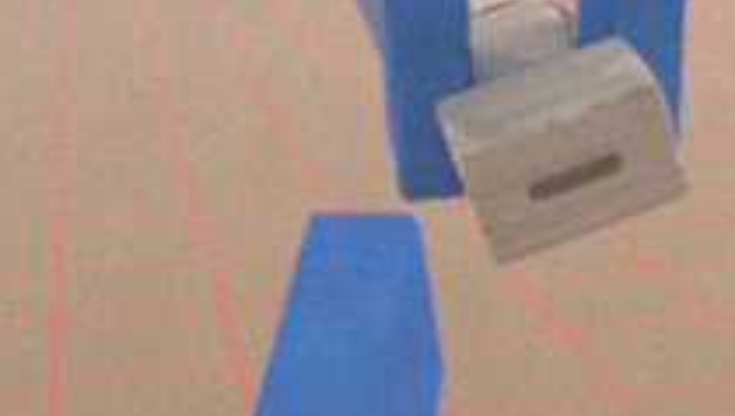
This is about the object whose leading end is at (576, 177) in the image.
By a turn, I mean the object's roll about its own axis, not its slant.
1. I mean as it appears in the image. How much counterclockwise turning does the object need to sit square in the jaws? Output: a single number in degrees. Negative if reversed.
-15.8

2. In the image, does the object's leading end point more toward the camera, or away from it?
Toward

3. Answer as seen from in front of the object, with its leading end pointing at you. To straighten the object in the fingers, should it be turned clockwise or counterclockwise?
Clockwise

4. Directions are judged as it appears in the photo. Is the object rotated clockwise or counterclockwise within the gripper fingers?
Counterclockwise

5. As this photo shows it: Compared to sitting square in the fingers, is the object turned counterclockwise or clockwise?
Counterclockwise
